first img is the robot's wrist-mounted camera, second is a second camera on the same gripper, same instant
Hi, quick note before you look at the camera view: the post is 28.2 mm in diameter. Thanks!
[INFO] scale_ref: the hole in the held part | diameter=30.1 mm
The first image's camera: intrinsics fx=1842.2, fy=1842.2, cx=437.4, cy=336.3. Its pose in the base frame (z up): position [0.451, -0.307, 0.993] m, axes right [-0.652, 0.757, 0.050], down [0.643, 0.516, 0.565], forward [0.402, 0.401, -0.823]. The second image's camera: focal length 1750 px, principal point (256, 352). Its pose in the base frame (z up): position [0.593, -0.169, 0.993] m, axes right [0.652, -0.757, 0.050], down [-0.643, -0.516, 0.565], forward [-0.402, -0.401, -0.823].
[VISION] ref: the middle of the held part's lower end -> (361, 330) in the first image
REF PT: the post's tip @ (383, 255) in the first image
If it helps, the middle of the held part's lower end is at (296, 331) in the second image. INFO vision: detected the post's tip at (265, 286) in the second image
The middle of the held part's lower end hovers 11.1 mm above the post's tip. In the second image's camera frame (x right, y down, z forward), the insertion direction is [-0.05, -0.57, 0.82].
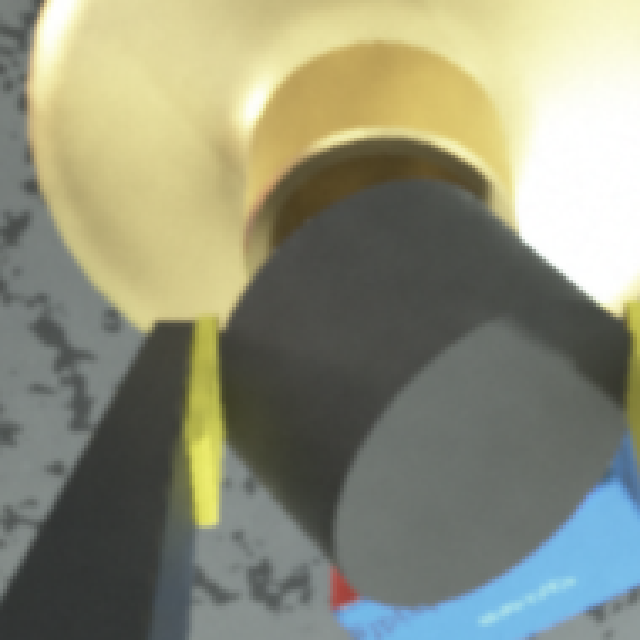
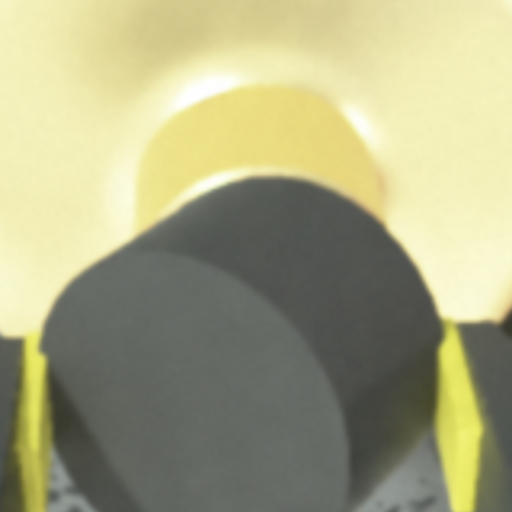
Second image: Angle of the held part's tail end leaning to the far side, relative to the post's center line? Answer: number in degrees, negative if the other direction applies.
-11
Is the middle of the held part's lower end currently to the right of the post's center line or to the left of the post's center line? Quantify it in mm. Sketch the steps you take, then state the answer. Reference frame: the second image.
Leading end at (296, 331), post at (265, 286)
Gap along the axis ≈ 11.1 mm
Pushed straight on, it lands at (289, 273)
Its miss has a component of 24.8 px right
Scale that way ≈ 9.43 px/mm
Offset = 24.8 / 9.43 = 2.6 mm
Answer: Right, 2.6 mm
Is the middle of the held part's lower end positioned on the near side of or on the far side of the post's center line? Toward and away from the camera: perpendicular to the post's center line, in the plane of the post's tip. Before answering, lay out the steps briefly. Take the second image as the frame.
The second image: leading end at (296, 331), post at (265, 286)
The first image: leading end at (361, 330), post at (383, 255)
Let g be the gap along the axis, d the offset away from the second image's camera, and s the offset to the right in the second image
s ≈ 2.6 mm
In the second image it looks 4.8 mm out along the axis: 0.54 g + 0.84 d - 0.01 s = 4.8
In the first image it looks 7.1 mm out along the axis: 0.53 g - 0.85 d + 0.07 s = 7.1
Solving: g = 11.0 mm, d = -1.3 mm
Answer: Near side
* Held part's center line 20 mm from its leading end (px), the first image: (485, 452)
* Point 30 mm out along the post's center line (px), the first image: (392, 437)
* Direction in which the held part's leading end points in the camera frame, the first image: [-0.58, -0.54, 0.61]
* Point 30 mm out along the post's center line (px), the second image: (283, 460)
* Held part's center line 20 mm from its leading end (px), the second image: (192, 417)
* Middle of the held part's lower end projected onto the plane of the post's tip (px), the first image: (359, 268)
